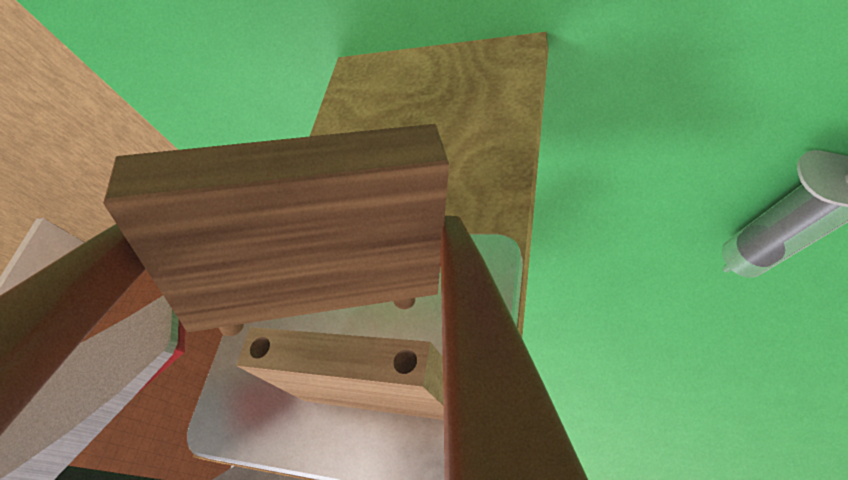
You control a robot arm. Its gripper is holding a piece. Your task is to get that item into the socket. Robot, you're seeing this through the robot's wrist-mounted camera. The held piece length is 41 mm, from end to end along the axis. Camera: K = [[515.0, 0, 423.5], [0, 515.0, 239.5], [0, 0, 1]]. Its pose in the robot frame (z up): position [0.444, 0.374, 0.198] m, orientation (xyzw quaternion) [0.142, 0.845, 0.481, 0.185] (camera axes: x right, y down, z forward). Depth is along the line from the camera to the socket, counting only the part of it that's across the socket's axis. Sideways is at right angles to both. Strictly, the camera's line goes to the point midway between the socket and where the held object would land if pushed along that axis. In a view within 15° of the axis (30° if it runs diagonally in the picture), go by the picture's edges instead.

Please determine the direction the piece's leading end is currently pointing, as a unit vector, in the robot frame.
[0.41, 0.89, 0.19]

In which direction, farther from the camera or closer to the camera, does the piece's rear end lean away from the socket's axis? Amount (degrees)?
closer, 9.3 degrees

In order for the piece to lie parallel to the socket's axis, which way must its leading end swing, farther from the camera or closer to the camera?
closer

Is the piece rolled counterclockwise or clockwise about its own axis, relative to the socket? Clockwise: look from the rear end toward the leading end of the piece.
counterclockwise

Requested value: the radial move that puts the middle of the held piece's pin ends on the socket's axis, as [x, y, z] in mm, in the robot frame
[0.0, 0.0, 5.9]

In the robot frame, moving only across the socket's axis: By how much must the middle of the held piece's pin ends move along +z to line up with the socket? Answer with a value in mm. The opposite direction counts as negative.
5.9

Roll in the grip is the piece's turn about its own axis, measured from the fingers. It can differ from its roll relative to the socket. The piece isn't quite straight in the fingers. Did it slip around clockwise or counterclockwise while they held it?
It slipped around counterclockwise, 12.9 degrees.

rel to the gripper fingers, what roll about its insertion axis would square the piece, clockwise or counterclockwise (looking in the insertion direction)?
clockwise

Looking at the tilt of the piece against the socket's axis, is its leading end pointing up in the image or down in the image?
down

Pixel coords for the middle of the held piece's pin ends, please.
(320, 314)

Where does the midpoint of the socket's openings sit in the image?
(328, 354)

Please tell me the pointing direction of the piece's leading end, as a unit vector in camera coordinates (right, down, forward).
[-0.03, 0.64, 0.77]

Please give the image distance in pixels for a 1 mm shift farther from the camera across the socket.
4.1

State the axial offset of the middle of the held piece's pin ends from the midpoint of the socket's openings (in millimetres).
7.2 mm

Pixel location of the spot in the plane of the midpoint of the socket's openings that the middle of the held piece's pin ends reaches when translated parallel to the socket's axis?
(336, 327)
